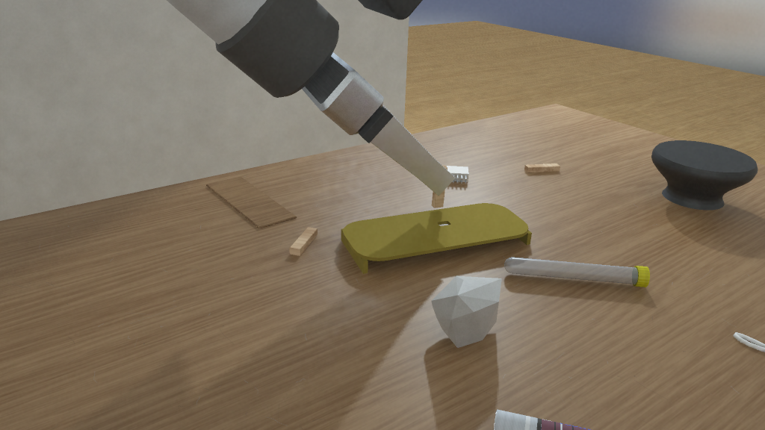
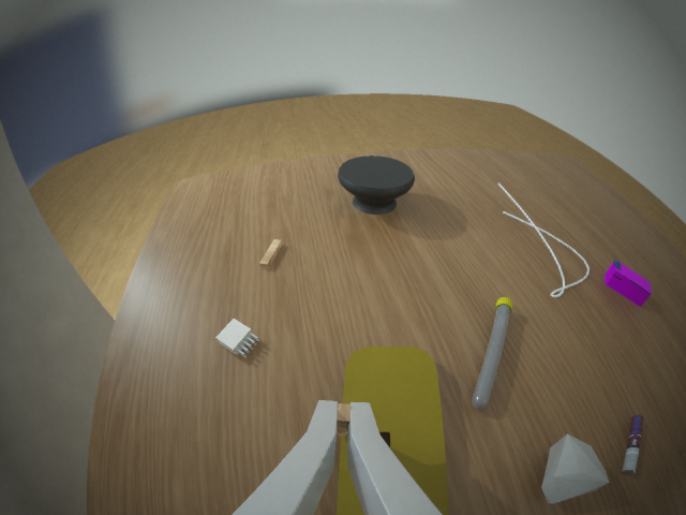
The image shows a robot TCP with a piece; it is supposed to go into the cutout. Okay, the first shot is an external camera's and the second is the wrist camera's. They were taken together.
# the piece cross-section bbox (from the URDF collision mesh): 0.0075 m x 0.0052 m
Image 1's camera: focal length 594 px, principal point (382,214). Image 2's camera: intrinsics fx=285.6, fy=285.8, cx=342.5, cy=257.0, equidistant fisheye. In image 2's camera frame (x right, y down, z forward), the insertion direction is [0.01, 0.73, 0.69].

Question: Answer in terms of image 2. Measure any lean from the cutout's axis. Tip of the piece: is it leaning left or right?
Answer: Left.

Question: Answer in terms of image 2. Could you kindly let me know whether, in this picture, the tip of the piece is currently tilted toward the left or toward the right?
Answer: The tip is tilted toward the left.

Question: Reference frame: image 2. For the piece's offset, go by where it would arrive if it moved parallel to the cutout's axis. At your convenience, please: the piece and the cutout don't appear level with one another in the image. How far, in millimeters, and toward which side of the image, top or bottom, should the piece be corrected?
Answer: Toward the bottom, 6 mm

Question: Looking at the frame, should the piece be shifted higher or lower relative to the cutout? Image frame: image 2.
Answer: Lower

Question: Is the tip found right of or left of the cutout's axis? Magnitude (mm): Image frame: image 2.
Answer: 21 mm left

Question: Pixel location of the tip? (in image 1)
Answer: (437,206)

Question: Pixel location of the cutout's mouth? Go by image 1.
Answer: (444,223)

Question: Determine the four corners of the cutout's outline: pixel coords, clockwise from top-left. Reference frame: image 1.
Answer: (436,222), (447,220), (451,224), (440,226)

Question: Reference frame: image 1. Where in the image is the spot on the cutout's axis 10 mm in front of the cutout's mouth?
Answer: (445,210)

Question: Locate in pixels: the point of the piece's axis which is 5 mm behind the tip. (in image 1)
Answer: (438,199)

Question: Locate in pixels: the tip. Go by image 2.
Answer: (341,428)

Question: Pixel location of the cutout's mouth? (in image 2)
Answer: (384,439)

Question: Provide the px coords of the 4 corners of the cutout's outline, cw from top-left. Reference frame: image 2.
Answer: (378,431), (390,431), (390,447), (378,447)

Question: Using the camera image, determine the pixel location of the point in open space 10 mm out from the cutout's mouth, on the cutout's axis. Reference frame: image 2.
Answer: (387,436)

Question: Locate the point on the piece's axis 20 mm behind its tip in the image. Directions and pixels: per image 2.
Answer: (343,418)

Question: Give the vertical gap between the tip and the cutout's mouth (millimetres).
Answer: 3

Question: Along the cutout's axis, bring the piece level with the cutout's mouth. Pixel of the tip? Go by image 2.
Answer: (341,429)

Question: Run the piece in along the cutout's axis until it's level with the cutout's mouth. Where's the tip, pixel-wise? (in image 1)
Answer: (437,209)

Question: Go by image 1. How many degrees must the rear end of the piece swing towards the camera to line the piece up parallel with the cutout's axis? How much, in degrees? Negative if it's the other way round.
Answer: -2

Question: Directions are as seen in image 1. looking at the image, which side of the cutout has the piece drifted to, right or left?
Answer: left

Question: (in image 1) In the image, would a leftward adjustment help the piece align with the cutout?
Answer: No
